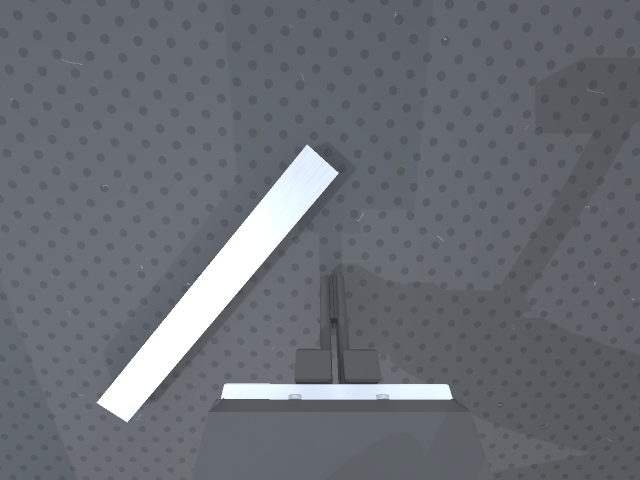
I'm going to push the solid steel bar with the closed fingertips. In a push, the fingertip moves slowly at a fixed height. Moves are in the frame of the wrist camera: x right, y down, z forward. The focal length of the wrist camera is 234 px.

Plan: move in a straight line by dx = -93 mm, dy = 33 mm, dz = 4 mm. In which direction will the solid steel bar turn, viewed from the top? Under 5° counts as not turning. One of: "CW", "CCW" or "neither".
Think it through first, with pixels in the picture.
The push goes from (331, 282) to (179, 335).
In the picture, it goes mostly left.
The center of mass is at (213, 292).
The push's line passes below the center of mass.
Pushing left, below the center of mass, turns it clockwise.
Answer: CW

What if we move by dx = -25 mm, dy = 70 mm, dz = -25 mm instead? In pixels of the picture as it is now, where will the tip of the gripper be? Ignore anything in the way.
(282, 434)
